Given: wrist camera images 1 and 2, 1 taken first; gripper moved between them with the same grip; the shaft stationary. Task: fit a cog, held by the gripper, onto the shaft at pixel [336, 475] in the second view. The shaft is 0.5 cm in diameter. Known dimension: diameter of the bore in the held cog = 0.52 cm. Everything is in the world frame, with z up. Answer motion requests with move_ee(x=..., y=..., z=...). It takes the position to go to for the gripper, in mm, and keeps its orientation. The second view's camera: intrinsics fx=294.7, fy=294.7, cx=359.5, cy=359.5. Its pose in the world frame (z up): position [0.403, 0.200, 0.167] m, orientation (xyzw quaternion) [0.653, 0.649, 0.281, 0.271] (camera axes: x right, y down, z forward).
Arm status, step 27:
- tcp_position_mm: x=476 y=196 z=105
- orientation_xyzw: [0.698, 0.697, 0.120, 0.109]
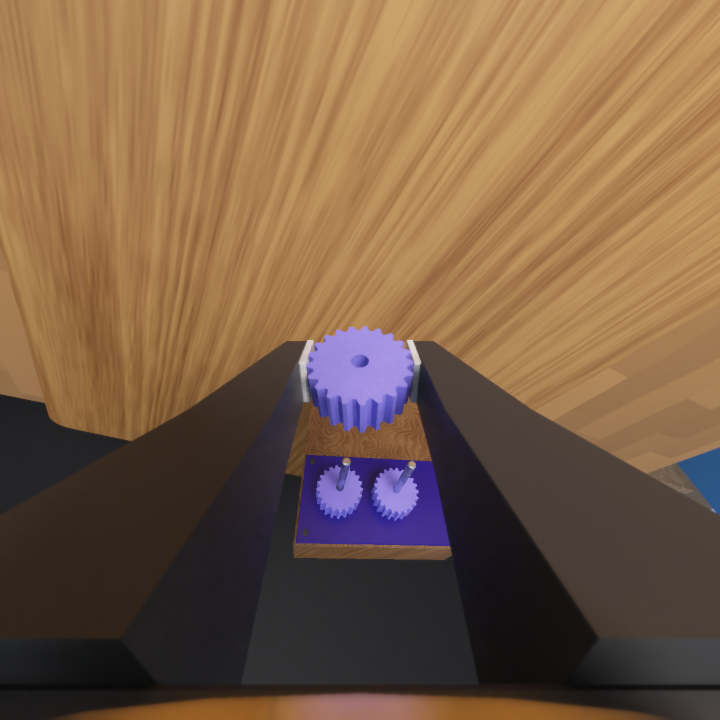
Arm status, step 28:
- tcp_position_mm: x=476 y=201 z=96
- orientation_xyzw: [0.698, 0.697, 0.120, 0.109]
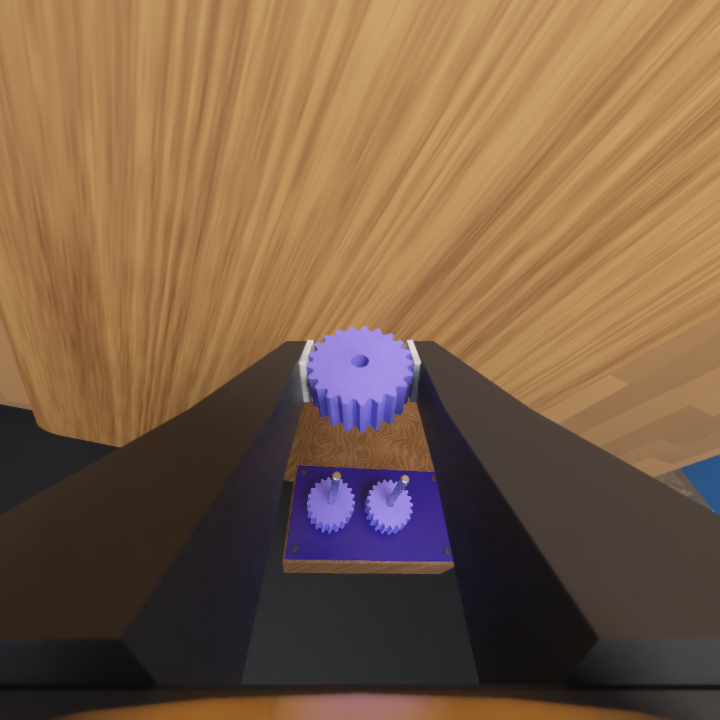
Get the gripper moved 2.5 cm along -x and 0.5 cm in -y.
move_ee(x=451, y=196, z=96)
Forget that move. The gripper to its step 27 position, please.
move_ee(x=476, y=196, z=105)
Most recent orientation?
[0.698, 0.697, 0.120, 0.109]
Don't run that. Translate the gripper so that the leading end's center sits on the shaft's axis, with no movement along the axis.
move_ee(x=476, y=201, z=88)
